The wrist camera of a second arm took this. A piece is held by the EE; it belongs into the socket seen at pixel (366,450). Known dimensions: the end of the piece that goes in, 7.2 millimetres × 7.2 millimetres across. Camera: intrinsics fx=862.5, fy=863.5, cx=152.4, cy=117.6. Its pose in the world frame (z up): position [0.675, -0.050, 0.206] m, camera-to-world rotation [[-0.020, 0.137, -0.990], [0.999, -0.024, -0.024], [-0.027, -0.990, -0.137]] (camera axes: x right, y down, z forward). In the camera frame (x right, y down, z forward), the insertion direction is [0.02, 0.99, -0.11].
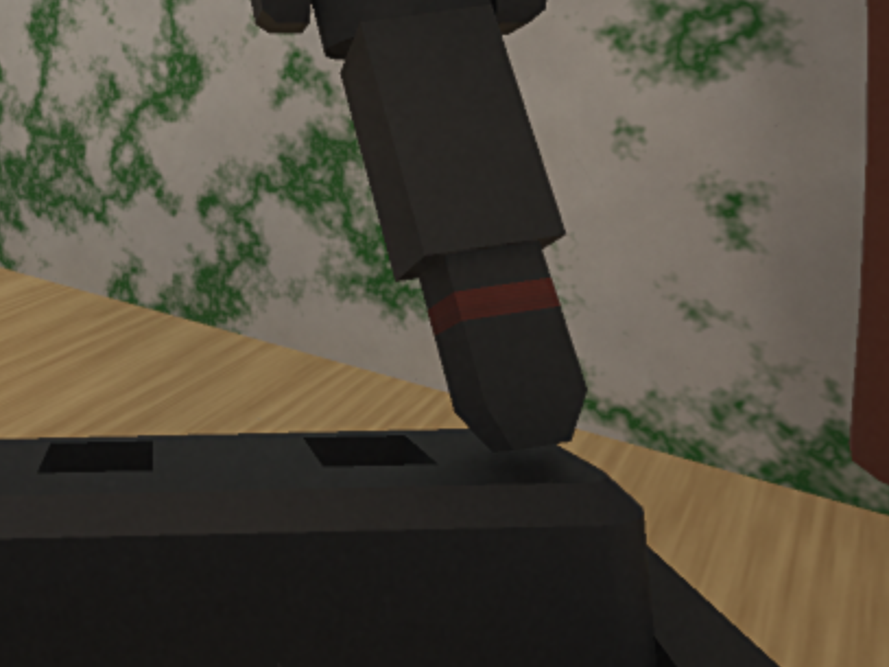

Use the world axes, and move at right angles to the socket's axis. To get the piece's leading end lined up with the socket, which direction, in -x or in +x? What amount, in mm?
3.5 mm -x
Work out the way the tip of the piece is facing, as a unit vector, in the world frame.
[0.51, 0.13, -0.85]
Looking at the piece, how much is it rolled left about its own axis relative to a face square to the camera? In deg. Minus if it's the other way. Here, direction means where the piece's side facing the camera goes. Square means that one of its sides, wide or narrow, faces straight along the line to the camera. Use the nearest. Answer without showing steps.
-21
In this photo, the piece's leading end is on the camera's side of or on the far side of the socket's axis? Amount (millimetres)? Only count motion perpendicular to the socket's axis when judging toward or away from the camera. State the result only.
0.4 mm to the camera's side
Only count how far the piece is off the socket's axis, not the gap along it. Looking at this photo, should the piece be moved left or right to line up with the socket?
It should be moved left.
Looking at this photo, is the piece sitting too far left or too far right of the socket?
It's sitting too far right.
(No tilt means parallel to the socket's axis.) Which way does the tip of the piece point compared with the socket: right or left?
Right
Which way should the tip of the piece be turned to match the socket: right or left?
Left
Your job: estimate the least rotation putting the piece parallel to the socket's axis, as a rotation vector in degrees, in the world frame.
[-7, 16, -2]
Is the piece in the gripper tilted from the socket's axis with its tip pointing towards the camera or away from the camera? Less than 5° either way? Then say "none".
towards
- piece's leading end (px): [531, 447]
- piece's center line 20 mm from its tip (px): [453, 182]
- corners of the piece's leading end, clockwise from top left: [493, 452], [547, 444], [571, 441], [513, 450]
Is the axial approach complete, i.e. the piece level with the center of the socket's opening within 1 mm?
yes
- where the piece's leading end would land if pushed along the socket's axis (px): [532, 461]
